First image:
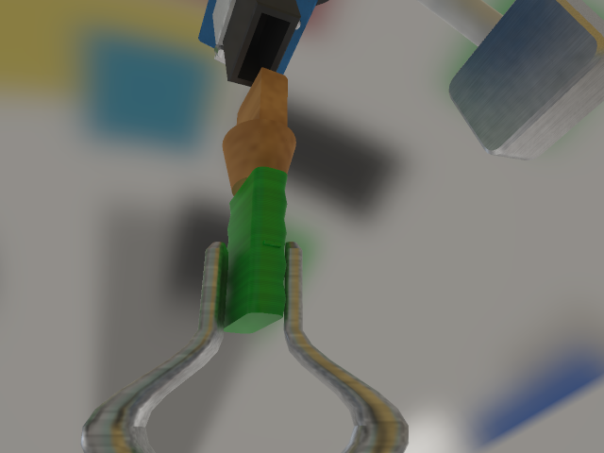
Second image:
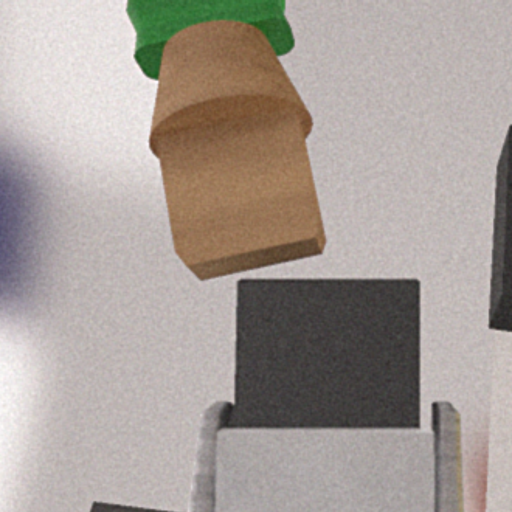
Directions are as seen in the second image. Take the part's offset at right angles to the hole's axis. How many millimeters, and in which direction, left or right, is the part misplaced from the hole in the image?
9.6 mm, left

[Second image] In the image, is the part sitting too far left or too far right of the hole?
Left

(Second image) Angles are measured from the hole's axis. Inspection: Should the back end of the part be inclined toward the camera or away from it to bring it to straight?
The back end should be inclined 7° toward the camera.

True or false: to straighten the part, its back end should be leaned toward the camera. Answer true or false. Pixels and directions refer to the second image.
true

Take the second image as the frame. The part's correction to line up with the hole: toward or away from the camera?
Away

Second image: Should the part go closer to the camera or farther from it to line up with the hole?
Farther

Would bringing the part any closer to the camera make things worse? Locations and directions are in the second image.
Yes

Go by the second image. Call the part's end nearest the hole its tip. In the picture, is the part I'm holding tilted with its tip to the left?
No
